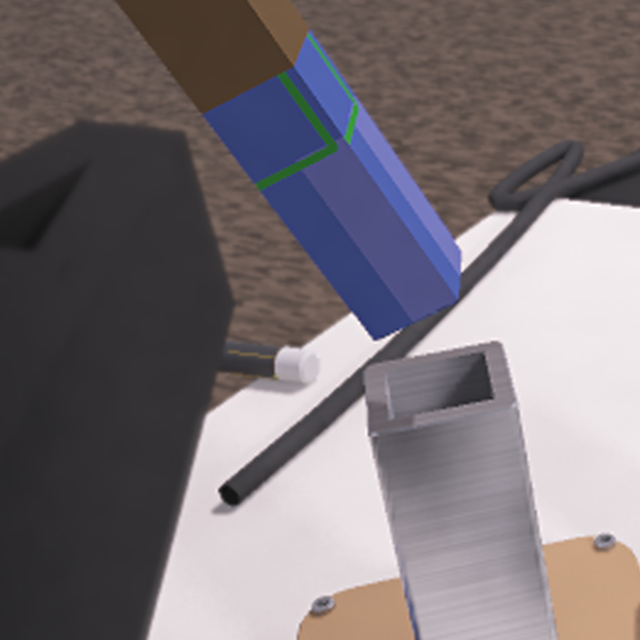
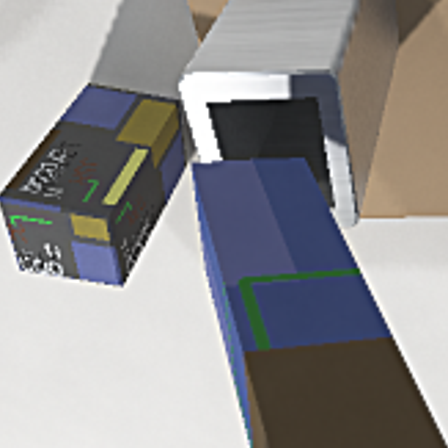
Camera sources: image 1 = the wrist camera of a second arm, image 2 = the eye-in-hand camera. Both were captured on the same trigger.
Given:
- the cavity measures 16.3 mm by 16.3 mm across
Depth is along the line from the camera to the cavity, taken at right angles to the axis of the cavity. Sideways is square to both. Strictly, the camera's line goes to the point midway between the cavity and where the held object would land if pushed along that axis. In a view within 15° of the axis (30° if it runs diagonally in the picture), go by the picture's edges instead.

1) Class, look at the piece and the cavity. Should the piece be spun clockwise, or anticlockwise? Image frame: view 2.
anticlockwise
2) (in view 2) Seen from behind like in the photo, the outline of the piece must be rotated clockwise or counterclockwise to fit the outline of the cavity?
counterclockwise
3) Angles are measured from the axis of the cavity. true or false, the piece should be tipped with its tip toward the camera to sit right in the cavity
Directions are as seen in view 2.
true
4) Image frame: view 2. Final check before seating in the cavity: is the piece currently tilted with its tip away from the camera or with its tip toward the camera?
It is tilted with its tip 13° away from the camera.
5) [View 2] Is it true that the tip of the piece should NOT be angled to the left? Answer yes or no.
yes
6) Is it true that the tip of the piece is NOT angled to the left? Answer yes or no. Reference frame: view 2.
no
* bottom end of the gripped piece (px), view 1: (421, 298)
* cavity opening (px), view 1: (438, 384)
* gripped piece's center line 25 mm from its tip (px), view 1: (329, 170)
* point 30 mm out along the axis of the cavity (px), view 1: (404, 212)
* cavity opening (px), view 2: (273, 157)
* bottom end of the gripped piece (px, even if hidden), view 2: (252, 213)
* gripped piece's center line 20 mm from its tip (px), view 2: (279, 289)
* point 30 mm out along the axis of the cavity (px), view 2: (227, 273)
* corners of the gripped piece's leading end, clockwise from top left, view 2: (195, 164), (298, 161), (302, 255), (208, 262)
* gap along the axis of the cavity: 15 mm
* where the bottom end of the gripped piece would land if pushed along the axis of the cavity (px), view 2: (273, 158)
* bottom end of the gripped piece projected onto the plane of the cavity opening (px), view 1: (438, 383)
